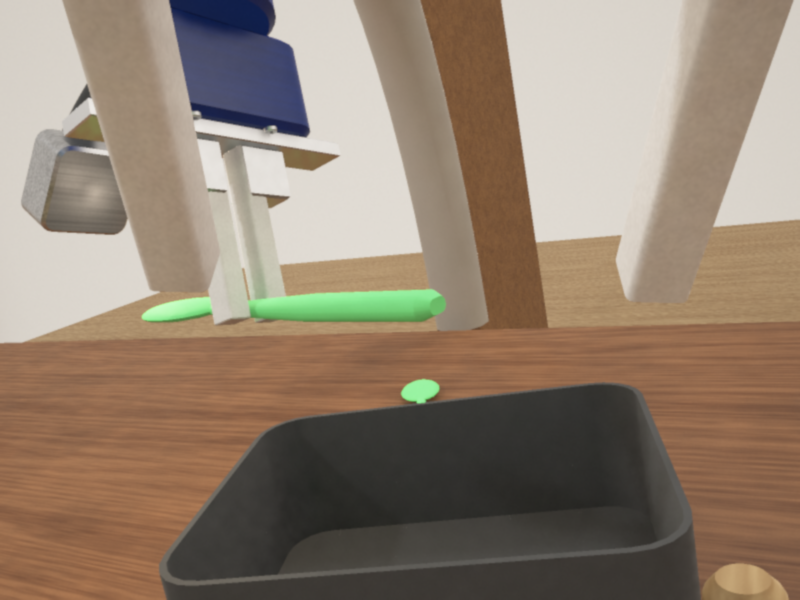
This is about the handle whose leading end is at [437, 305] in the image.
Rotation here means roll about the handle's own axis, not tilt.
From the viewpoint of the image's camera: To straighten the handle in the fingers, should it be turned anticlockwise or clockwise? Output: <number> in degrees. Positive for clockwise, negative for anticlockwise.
15
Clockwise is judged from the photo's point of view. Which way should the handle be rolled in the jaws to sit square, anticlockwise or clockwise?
clockwise
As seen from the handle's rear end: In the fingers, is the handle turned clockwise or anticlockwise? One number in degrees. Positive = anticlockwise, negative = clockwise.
-15
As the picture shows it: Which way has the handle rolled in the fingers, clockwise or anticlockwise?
anticlockwise
